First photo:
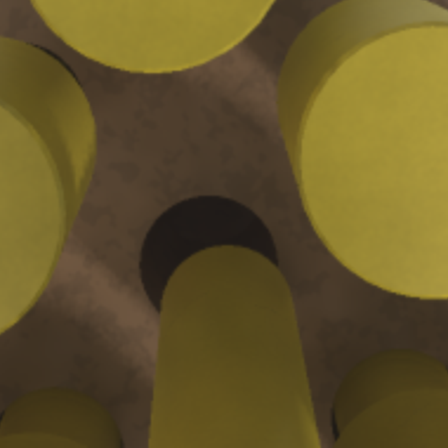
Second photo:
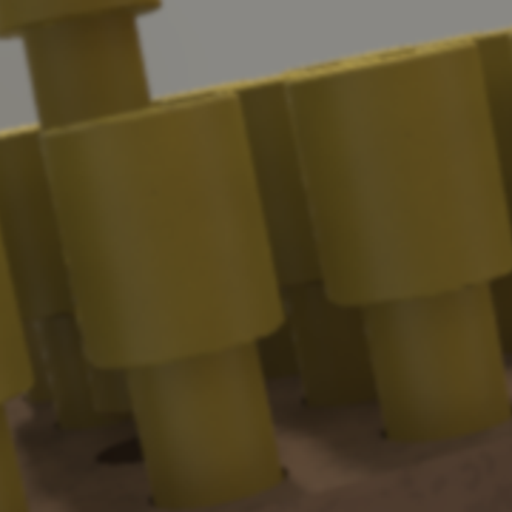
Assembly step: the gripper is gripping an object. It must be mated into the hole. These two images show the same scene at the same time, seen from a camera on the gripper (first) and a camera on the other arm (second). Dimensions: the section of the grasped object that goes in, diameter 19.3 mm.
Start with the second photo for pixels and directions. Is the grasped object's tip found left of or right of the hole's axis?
right

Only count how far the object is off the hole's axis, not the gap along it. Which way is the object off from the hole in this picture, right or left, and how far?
Right, 0.7 mm

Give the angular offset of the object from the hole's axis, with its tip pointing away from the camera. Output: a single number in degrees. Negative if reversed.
-2

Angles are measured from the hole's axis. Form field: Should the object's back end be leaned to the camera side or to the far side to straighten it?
The back end should be leaned 2° to the camera side.

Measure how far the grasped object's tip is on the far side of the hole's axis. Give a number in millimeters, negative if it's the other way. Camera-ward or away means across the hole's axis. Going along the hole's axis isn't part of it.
5.0

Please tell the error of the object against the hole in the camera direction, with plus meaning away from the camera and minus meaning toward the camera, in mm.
+5.0 mm

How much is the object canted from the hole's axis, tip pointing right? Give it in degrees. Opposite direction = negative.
-1

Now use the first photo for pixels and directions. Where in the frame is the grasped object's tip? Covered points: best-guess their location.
[227, 305]

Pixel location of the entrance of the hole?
[208, 264]

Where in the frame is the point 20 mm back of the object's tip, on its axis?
[230, 369]

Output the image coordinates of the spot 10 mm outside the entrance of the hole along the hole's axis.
[208, 287]

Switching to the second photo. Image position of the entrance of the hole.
[156, 445]

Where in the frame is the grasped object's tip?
[152, 408]

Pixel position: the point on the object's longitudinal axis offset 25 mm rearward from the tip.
[124, 264]

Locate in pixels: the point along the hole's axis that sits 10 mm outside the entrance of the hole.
[143, 387]

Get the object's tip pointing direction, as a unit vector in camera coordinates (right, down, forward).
[0.18, 0.98, 0.11]

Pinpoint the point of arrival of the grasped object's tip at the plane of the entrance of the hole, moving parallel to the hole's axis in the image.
[158, 438]

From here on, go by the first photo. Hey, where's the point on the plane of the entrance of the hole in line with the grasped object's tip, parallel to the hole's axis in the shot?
[226, 292]

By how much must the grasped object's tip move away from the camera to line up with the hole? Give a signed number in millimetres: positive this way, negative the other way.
-4.4

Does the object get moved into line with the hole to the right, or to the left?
left

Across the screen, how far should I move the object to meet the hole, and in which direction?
2.6 mm to the left
